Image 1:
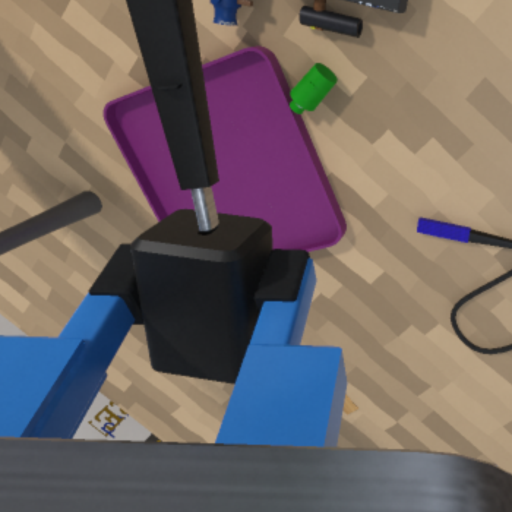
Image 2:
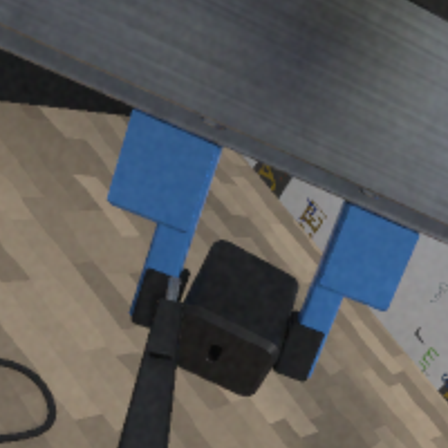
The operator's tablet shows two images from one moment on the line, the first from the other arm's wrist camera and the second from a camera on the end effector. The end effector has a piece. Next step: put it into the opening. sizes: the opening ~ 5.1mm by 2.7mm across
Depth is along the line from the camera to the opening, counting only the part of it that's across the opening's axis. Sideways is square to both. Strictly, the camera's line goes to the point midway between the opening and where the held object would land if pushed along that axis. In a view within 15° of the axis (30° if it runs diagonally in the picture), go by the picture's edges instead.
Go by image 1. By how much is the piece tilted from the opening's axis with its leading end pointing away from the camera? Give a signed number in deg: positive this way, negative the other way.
-12
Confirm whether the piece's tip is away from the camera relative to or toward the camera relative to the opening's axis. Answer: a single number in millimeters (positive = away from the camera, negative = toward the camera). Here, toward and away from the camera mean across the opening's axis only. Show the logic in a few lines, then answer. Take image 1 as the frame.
Image 1: leading end at (209, 227), opening at (208, 229)
Image 2: leading end at (174, 284), opening at (214, 353)
Let g be the gap along the axis, d the offset away from image 1's camera, and s the offset to the right in image 1
s ≈ 0.2 mm
In image 1 it looks 0.4 mm out along the axis: 0.9 g + 0.44 d = 0.4
In image 2 it looks -12.1 mm across the axis (right is positive): 0.45 d - 0.89 s = -12.1
Solving: g = 13.4 mm, d = -26.5 mm
So: -26.5
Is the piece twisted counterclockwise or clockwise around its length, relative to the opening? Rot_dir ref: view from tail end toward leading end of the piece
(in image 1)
counterclockwise
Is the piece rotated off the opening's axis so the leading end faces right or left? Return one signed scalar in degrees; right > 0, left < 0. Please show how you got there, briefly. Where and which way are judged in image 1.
Leading end at (209, 227)
30 mm back along its center line: (168, 39)
If it were straight, that would be at (190, 39)
The difference has a component of 21.8 px left
At about 7.57 px/mm, that's 21.8 / 7.57 = 2.9 mm
Its tail end leans asin(2.9 / 30) = 6° that way, so its leading end points right
So: 6
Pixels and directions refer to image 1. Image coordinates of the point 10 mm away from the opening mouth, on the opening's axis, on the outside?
(204, 187)
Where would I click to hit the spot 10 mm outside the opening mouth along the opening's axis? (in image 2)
(203, 378)
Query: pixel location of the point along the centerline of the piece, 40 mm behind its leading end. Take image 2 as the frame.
(144, 442)
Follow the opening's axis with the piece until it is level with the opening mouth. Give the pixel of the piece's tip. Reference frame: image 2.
(191, 252)
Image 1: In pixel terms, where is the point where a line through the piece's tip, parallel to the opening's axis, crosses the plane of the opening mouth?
(216, 295)
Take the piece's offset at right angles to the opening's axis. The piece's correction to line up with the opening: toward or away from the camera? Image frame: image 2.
Away
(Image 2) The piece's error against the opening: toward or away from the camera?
Toward
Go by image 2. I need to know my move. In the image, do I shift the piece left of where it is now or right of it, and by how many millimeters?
Right of it, 13.4 mm
